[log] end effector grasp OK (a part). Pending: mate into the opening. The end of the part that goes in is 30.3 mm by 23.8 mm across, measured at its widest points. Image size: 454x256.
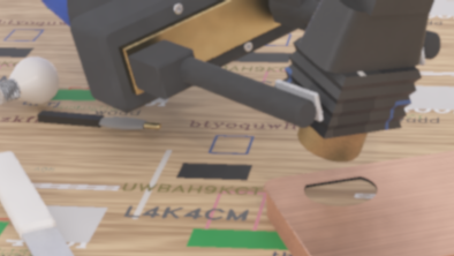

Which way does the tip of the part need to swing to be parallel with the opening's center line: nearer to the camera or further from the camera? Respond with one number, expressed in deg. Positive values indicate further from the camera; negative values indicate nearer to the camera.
-6.2

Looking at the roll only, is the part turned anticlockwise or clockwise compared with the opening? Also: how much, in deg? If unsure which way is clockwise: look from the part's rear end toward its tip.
anticlockwise, 20.6 degrees

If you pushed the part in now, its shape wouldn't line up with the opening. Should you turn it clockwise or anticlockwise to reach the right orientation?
Turn it clockwise.

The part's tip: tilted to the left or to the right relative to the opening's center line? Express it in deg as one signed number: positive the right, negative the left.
-17.9

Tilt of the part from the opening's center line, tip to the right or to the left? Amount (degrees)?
left, 17.9 degrees

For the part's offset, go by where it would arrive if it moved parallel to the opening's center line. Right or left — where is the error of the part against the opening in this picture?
Left

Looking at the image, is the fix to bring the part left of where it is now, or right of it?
The fix is to bring it right.

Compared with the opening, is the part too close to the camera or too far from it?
Too far

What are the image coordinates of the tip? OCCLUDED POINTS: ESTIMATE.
(328, 143)

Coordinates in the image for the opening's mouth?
(340, 189)

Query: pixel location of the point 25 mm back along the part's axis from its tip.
(345, 96)

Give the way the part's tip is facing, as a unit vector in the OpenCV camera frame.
[-0.29, 0.75, 0.60]

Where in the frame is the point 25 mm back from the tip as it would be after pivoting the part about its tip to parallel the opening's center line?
(327, 91)

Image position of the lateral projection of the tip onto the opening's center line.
(340, 158)

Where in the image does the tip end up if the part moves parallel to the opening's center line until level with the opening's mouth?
(328, 174)
